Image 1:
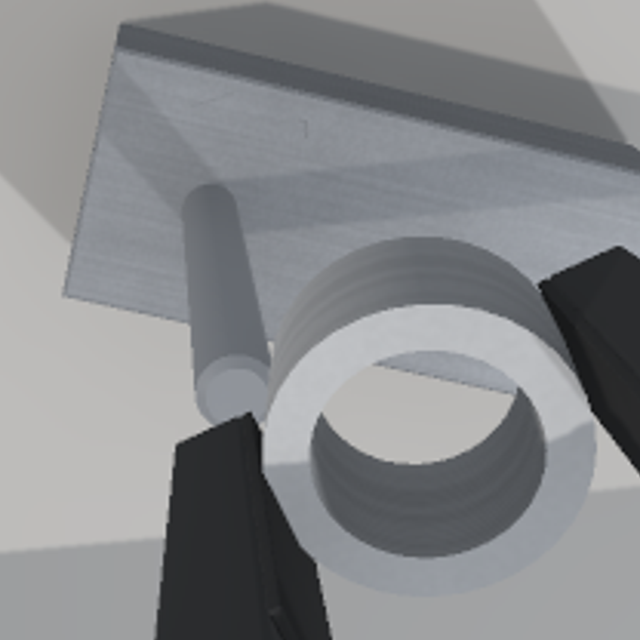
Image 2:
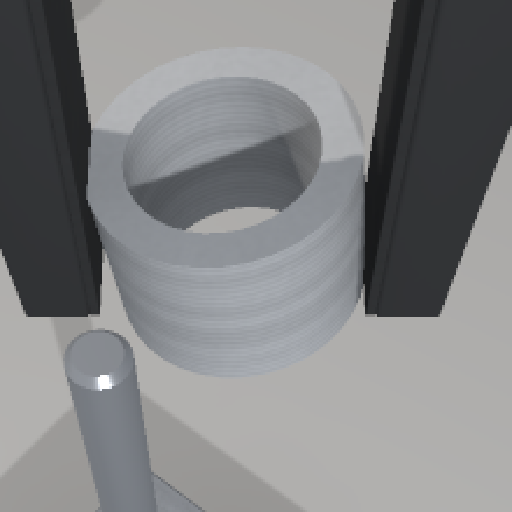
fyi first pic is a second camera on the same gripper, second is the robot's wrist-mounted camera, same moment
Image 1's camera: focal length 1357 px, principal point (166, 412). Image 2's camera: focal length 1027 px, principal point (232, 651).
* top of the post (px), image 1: (237, 397)
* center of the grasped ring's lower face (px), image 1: (415, 373)
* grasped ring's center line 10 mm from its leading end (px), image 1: (422, 427)
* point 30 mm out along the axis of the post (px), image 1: (261, 562)
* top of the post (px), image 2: (97, 353)
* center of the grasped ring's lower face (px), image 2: (242, 276)
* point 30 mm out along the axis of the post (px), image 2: (50, 122)
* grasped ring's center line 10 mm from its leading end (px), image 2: (228, 196)
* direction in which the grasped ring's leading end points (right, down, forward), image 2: [0.12, 0.34, 0.93]
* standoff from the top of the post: 11.8 mm
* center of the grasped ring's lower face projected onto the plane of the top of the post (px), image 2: (241, 351)
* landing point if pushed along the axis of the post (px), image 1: (391, 324)
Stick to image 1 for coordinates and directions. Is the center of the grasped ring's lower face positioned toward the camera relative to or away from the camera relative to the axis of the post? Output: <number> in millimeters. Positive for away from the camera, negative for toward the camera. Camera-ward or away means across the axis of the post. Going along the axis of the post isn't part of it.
-2.5
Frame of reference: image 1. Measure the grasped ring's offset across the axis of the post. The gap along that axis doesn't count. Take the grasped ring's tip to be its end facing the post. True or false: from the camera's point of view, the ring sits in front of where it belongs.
True
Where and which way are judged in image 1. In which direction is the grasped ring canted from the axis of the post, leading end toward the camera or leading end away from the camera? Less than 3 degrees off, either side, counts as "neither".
neither
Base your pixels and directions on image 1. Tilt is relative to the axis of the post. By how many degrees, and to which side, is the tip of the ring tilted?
7.2° to the right
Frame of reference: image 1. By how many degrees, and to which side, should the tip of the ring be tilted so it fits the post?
7.2° to the left
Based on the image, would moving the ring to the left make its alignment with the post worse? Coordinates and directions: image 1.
No
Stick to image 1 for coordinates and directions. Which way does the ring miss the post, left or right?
right
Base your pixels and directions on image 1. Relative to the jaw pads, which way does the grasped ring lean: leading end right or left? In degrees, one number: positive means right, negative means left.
7.1
